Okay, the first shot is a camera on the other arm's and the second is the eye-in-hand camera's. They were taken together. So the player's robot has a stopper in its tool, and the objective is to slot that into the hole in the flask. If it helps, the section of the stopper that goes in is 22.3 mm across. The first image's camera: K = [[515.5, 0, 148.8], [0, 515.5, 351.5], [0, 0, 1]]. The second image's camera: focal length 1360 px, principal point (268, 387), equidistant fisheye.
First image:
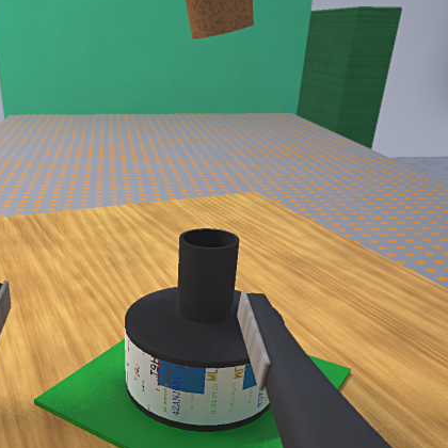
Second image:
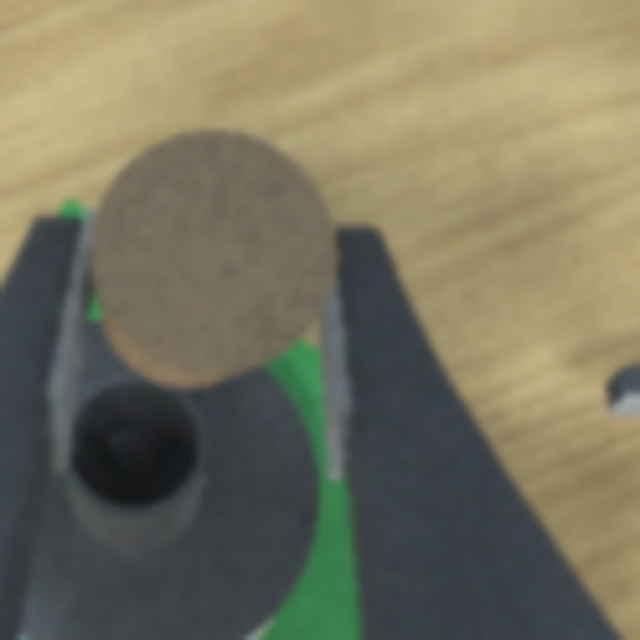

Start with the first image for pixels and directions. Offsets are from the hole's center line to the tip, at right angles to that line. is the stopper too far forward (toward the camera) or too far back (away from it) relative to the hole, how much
too far forward, 6.9 mm
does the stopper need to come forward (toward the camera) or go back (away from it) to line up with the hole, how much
back, 6.9 mm
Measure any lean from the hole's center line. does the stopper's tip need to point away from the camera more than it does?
no
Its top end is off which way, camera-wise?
Toward the camera.
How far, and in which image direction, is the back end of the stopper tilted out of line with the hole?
11.7° to the left
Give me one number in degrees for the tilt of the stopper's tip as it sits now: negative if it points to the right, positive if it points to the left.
-11.7°
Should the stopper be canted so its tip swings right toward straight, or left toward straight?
Left
